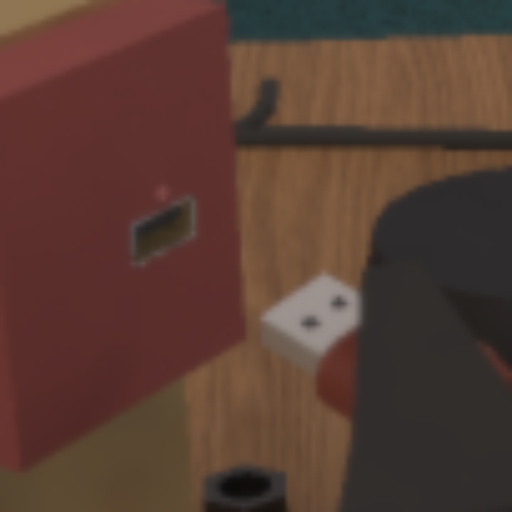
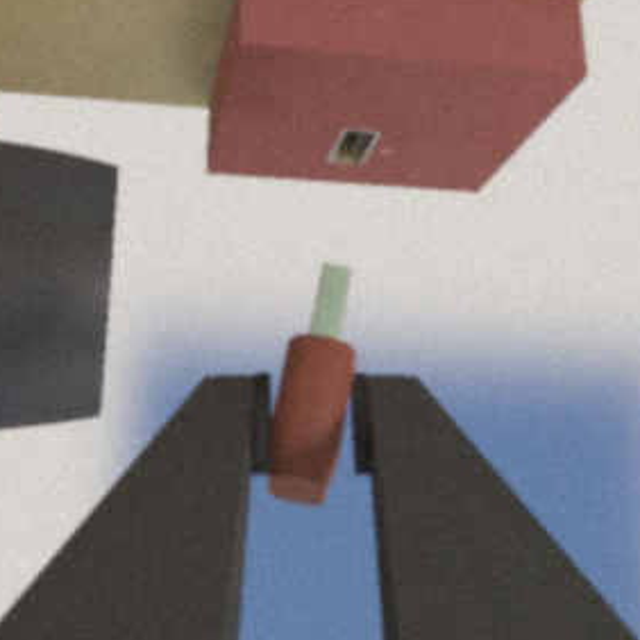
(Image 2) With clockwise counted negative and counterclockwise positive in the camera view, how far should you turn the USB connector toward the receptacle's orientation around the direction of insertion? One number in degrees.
-11°
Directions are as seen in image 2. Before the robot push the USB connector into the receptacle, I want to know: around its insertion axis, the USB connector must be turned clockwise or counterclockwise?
Clockwise
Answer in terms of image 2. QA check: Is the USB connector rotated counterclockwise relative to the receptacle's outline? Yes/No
Yes
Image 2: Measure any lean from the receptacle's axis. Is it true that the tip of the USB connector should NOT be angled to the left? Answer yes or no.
no
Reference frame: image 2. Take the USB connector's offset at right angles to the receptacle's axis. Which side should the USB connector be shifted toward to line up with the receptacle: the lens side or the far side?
the far side
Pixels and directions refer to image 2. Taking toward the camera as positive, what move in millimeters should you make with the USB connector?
-5.0 mm
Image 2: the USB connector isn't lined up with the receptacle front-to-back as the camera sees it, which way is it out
forward, toward the camera
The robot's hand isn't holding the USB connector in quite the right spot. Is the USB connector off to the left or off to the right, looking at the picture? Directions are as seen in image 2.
It's off to the left.
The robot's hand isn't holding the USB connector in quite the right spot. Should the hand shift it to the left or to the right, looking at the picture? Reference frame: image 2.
It should shift it to the right.
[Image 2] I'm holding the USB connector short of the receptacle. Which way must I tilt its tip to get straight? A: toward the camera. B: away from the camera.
A
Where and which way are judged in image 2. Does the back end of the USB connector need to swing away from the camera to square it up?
Yes
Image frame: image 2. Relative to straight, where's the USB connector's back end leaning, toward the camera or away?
It's leaning toward the camera.
